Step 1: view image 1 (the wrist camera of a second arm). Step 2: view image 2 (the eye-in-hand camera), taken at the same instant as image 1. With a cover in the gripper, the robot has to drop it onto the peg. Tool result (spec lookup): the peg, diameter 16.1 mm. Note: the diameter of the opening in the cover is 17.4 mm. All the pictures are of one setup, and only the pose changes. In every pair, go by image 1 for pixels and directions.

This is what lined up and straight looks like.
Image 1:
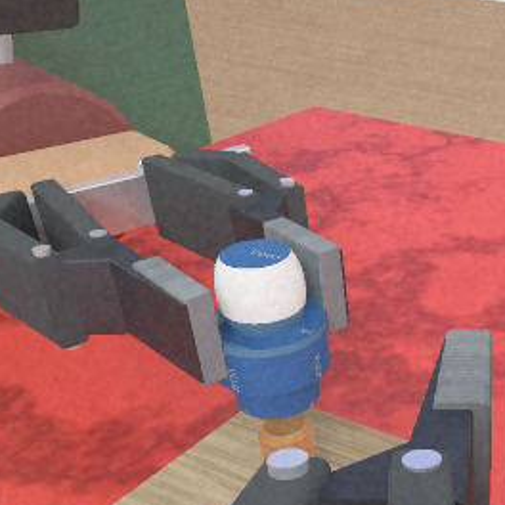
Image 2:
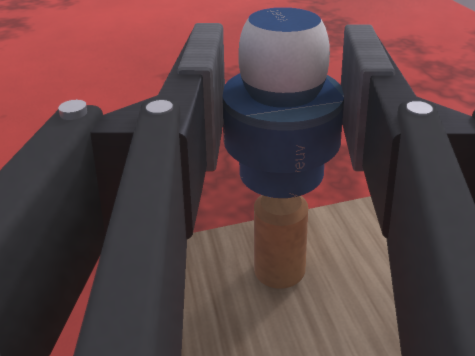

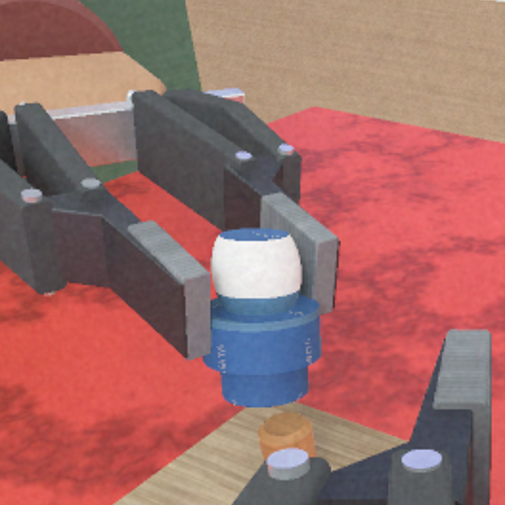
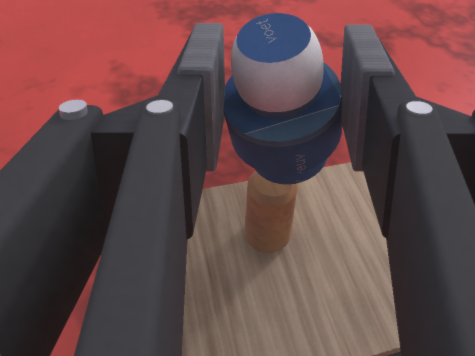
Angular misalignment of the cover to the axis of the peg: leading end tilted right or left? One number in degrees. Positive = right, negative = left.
-5.2

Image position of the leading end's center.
(266, 392)

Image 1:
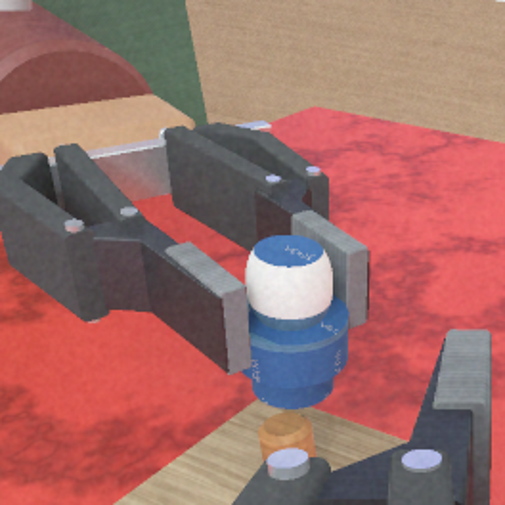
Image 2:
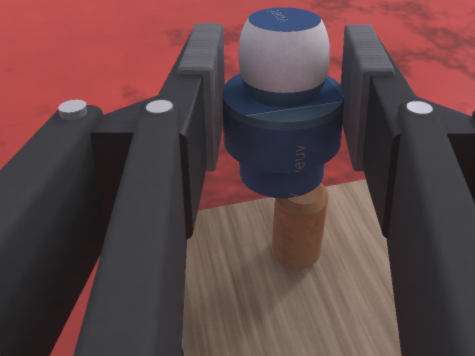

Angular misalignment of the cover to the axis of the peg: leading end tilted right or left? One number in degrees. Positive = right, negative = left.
-5.2

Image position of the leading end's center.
(293, 384)
